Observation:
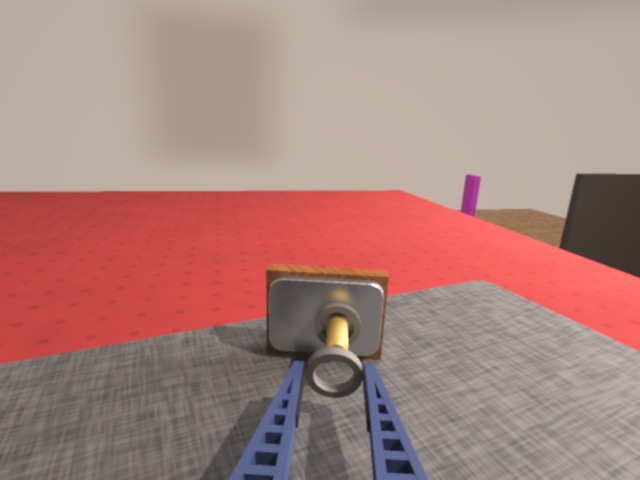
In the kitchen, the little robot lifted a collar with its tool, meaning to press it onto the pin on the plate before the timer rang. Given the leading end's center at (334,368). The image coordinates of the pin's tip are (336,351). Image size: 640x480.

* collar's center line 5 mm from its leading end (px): (333,376)
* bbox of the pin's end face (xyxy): [328, 344, 345, 358]
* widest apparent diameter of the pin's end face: 16 px
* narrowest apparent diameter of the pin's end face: 14 px
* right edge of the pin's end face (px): (345,351)
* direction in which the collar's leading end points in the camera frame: [0.07, -0.40, 0.91]
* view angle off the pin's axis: 33 deg
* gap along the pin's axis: 14.5 mm
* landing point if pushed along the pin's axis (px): (334,352)

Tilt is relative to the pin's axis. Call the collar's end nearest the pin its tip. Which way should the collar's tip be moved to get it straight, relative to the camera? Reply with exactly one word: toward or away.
away

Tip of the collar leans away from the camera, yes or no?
No

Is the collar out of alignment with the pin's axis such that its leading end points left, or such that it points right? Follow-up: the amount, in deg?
1 deg right

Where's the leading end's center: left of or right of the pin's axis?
left
